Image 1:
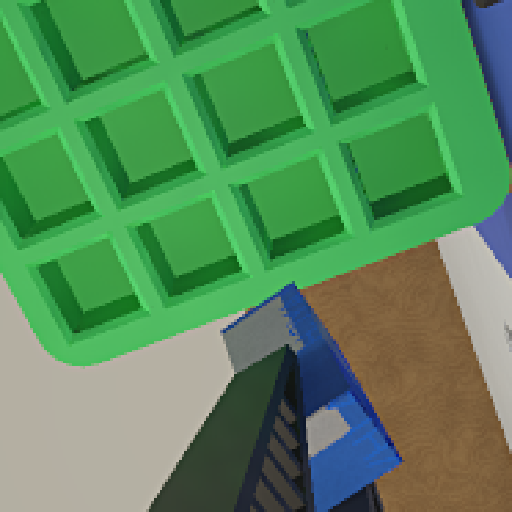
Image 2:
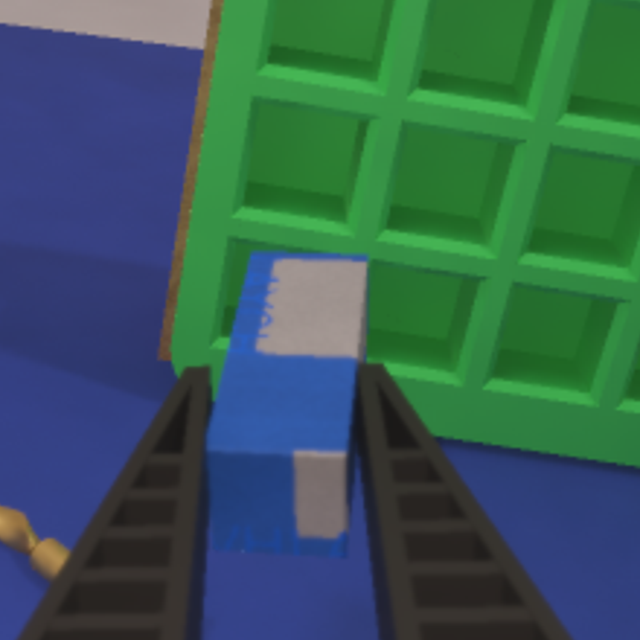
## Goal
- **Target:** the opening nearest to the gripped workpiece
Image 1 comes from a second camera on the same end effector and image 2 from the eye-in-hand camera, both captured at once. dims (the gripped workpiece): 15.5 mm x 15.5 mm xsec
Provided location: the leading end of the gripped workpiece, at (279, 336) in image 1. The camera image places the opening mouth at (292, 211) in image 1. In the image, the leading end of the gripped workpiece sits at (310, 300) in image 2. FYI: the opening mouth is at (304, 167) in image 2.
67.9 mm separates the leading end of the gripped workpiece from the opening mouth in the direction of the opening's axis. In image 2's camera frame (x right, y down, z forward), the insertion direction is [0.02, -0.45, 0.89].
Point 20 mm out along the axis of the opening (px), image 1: (293, 237)
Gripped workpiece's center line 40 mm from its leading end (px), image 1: (330, 450)
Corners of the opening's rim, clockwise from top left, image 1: (238, 188), (317, 157), (346, 233), (269, 262)
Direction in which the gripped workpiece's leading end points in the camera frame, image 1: [-0.18, -0.46, 0.87]
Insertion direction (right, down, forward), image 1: [0.02, -0.45, 0.89]
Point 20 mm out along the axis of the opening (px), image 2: (307, 205)
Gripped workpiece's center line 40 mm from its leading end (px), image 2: (278, 494)
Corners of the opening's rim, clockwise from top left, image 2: (260, 106), (369, 124), (347, 227), (242, 210)
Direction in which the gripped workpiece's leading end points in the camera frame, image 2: [0.13, -0.58, 0.80]
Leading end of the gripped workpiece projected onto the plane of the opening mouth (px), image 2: (300, 147)
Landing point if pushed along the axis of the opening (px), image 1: (281, 222)

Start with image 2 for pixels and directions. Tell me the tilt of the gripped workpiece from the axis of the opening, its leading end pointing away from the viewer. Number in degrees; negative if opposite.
-9

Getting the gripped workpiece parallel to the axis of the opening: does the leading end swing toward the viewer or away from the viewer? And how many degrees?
Away, 9°

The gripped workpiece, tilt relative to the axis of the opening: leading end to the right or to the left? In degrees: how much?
Right, 7°

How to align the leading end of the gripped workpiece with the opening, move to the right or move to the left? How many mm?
Right, 0.6 mm

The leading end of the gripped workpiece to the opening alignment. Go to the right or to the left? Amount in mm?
Right, 0.6 mm

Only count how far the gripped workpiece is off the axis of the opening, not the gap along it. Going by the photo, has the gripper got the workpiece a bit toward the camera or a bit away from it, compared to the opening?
A bit toward the camera, 3.8 mm.

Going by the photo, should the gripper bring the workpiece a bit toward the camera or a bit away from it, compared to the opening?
A bit away from the camera, 3.8 mm.

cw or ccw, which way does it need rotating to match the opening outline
cw

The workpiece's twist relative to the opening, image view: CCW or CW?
CCW
